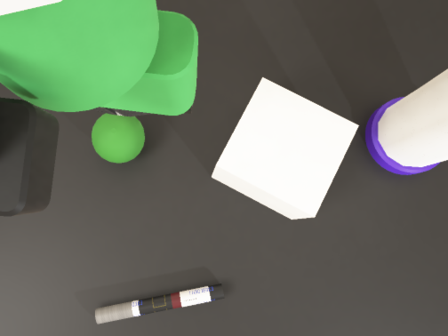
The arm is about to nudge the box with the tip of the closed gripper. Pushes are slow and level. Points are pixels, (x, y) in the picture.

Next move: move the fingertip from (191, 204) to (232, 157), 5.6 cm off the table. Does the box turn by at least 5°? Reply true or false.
true
